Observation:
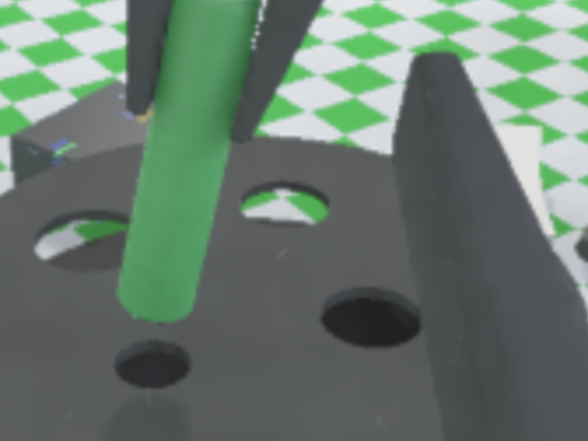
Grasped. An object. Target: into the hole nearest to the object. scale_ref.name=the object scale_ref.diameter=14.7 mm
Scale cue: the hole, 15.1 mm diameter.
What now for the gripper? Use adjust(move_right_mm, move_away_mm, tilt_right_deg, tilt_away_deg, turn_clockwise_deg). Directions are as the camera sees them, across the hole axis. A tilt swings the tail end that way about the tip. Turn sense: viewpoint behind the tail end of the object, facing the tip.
adjust(-0.6, -2.8, -11, 2, 0)
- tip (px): [154, 302]
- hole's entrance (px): [152, 363]
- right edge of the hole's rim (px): [191, 362]
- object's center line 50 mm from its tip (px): [202, 74]
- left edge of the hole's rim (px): [114, 365]
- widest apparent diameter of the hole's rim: 77 px
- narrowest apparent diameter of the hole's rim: 48 px
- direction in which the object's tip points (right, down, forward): [-0.18, 0.84, 0.51]
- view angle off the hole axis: 51.4 degrees
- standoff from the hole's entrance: 12.5 mm
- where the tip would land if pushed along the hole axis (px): [155, 354]
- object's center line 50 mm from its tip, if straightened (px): [147, 67]
